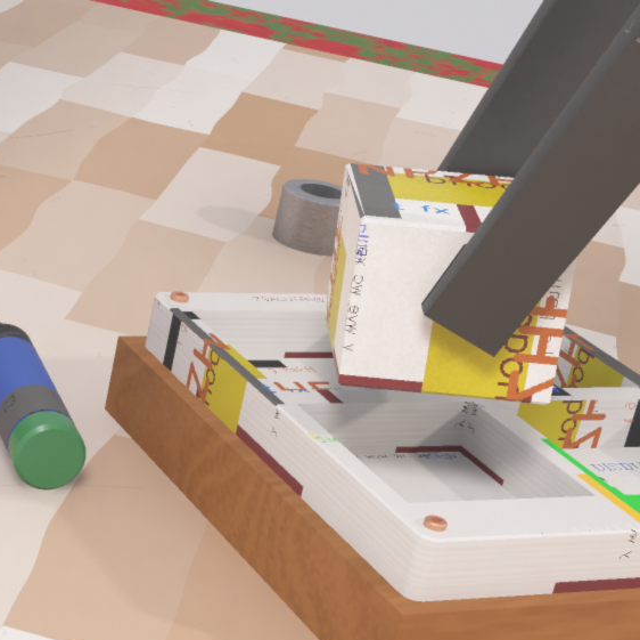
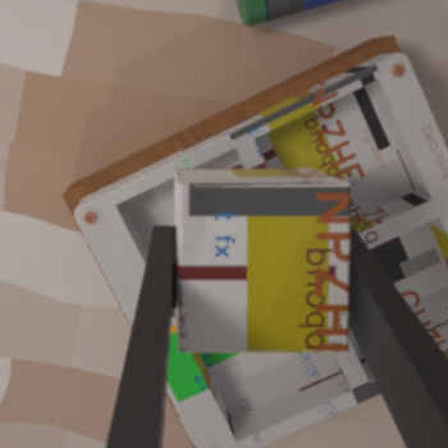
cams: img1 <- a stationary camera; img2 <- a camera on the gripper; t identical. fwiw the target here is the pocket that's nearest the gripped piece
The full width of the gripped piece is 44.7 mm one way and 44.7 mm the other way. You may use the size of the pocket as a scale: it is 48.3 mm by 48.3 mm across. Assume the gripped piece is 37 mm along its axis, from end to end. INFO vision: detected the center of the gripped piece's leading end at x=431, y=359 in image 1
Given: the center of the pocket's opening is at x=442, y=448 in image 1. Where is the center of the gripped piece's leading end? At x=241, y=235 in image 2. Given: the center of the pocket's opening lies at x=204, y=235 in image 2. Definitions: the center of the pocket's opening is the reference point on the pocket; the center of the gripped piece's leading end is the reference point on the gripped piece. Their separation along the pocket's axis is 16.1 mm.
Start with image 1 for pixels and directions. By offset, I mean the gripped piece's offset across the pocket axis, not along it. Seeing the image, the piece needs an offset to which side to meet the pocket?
The right

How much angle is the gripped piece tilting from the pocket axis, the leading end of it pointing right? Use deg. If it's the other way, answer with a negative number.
5

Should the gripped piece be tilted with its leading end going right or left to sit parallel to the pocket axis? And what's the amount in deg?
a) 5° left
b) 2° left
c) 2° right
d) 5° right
a

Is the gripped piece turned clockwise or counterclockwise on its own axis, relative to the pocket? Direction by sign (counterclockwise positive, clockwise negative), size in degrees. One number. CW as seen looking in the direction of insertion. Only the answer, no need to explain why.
-26

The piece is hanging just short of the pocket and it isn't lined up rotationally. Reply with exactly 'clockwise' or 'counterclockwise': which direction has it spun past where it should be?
clockwise

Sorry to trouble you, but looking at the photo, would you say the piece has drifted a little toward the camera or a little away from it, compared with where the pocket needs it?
away

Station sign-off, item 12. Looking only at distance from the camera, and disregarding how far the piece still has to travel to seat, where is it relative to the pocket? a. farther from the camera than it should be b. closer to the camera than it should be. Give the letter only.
a

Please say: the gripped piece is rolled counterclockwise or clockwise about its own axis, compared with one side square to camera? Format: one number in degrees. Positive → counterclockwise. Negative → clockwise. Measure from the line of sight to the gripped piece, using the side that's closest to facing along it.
9
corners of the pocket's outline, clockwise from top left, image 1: x=296, y=403, x=472, y=401, x=596, y=495, x=407, y=503
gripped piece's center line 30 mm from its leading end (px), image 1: x=452, y=229
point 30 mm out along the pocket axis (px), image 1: x=476, y=322
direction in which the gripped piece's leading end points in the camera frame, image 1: [-0.07, 0.91, 0.40]
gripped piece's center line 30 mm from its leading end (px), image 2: x=259, y=261
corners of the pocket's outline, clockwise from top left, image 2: x=115, y=205, x=235, y=147, x=291, y=264, x=173, y=318
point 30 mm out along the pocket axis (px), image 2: x=211, y=266
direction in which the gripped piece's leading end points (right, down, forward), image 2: [0.00, -0.03, 1.00]
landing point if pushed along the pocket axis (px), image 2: x=234, y=221
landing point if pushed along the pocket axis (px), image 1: x=414, y=424
